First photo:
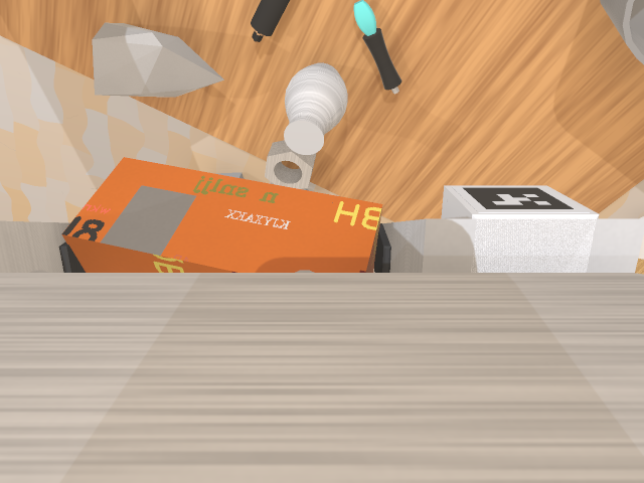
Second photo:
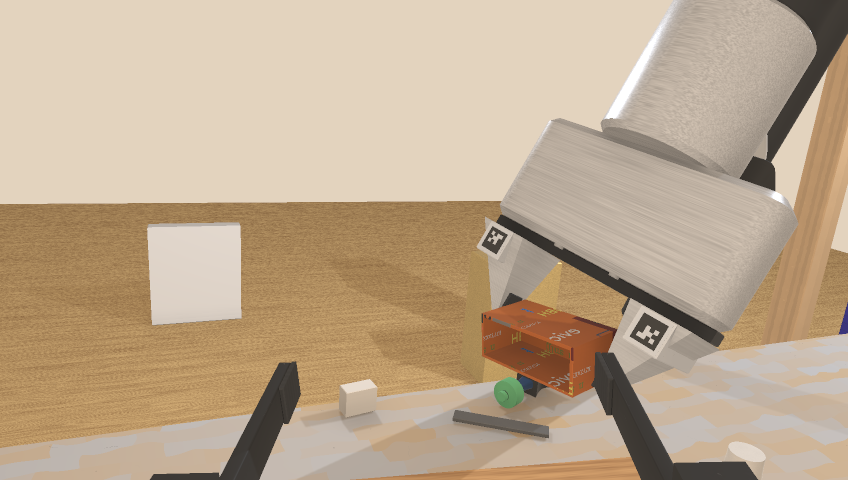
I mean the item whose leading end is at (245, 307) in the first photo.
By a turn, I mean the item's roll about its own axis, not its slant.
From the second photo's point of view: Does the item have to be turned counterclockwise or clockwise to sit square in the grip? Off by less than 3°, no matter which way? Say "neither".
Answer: clockwise

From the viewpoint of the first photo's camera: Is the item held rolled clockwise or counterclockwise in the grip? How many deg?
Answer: clockwise, 15°
